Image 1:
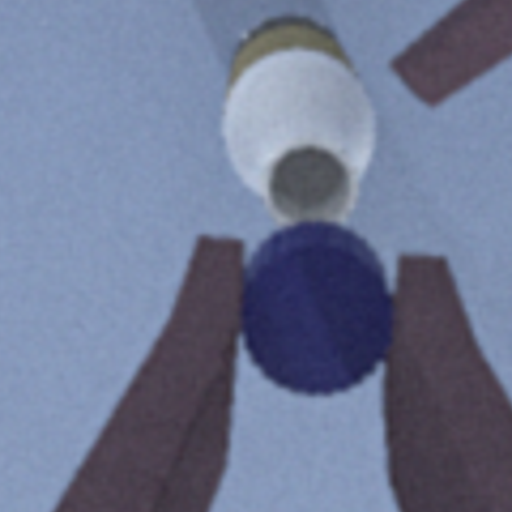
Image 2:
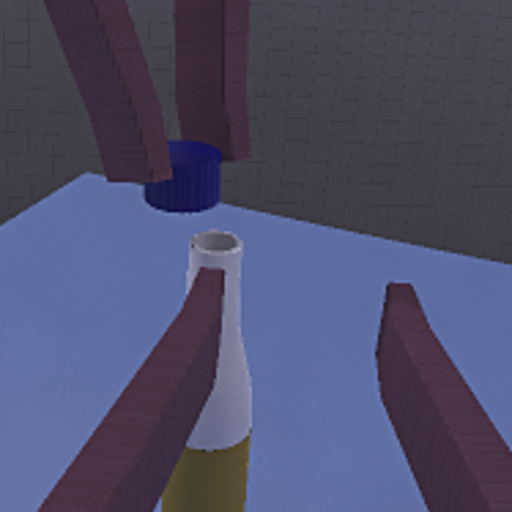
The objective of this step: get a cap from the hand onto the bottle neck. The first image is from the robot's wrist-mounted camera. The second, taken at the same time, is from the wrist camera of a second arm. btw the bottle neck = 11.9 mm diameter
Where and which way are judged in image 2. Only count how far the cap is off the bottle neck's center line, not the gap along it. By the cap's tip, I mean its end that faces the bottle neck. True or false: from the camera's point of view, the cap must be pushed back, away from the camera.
False

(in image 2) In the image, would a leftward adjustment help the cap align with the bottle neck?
No

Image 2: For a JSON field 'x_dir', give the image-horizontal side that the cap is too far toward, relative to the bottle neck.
left
